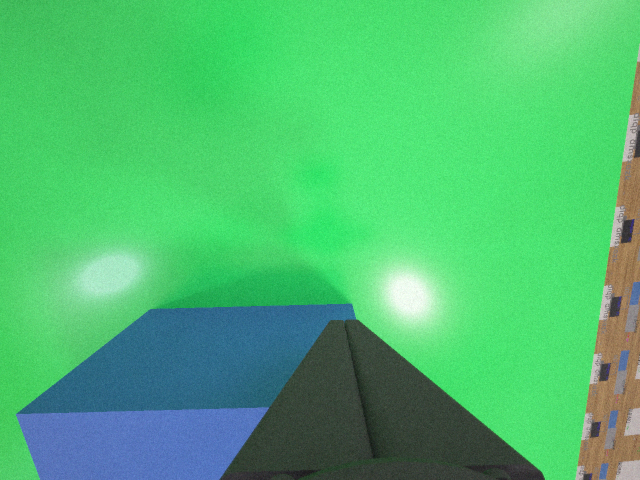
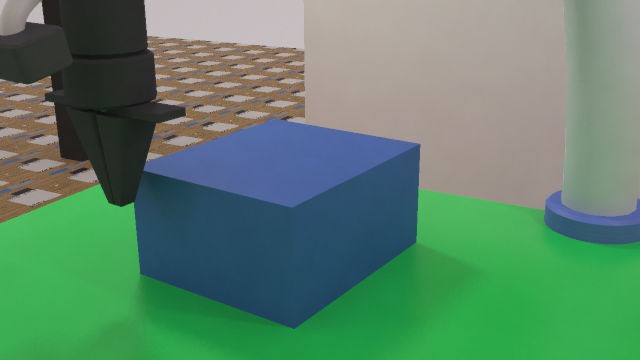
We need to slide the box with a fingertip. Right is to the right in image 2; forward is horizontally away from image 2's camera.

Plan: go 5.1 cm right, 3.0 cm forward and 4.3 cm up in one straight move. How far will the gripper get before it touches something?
About 1.9 cm
